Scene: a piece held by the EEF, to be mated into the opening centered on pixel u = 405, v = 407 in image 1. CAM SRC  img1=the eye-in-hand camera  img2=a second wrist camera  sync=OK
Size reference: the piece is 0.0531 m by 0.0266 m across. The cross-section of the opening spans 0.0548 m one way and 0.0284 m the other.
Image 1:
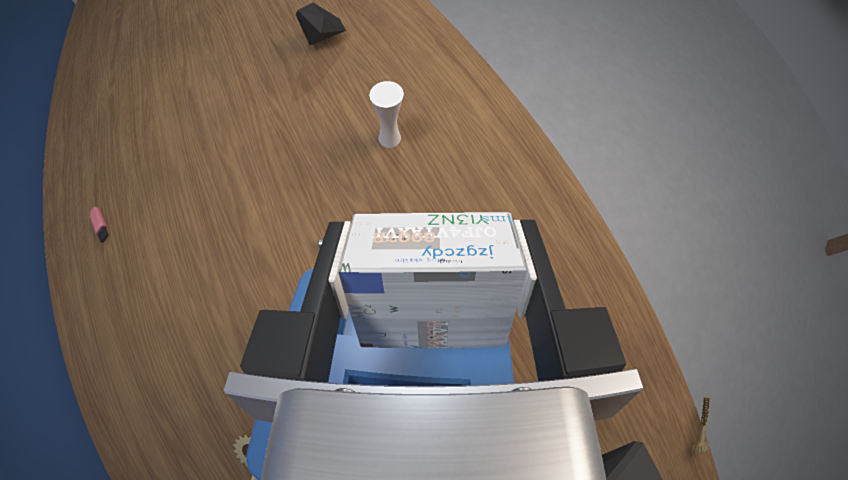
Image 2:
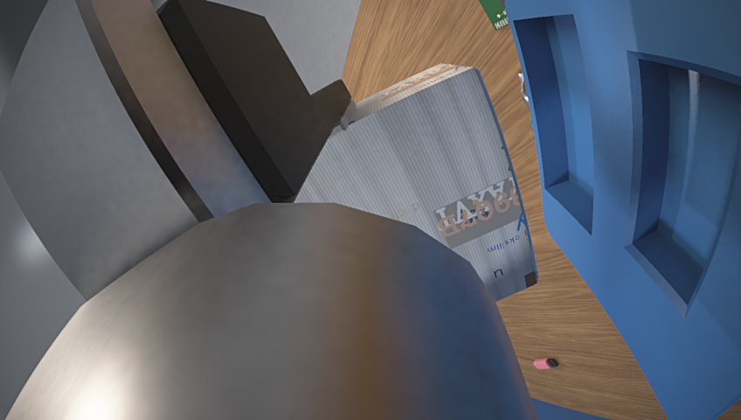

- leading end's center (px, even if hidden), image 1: (432, 320)
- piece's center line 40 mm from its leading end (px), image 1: (432, 243)
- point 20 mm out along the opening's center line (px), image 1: (407, 390)
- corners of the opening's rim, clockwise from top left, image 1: (348, 373), (466, 382), (468, 440), (339, 430)
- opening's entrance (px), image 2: (674, 190)
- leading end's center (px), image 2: (499, 170)
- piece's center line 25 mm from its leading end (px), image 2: (404, 212)
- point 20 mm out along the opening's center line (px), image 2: (616, 220)
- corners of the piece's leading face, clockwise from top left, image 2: (446, 65), (479, 70), (538, 276), (505, 225)
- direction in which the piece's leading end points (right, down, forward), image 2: [0.89, -0.40, -0.23]
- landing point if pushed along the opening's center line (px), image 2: (617, 129)
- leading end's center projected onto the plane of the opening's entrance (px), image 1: (424, 365)
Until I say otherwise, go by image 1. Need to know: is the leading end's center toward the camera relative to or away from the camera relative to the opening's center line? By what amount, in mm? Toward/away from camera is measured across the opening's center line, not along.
away, 23 mm
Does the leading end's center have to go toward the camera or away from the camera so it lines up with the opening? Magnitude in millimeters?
toward, 23 mm
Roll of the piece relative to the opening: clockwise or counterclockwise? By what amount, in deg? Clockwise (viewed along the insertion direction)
counterclockwise, 1 degree
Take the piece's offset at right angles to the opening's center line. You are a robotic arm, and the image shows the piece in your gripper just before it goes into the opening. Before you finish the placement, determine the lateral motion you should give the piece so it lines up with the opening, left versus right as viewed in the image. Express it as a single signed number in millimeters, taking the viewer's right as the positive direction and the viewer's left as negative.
-5 mm
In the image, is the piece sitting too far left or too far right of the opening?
Right
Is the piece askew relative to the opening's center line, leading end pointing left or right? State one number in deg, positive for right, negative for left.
6
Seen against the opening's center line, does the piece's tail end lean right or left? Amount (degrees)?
left, 6 degrees
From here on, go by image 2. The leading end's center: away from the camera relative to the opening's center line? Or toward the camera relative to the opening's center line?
away
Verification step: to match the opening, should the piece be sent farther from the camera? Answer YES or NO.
NO
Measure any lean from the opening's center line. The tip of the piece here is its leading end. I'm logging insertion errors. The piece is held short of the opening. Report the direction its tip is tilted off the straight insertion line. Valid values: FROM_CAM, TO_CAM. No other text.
TO_CAM
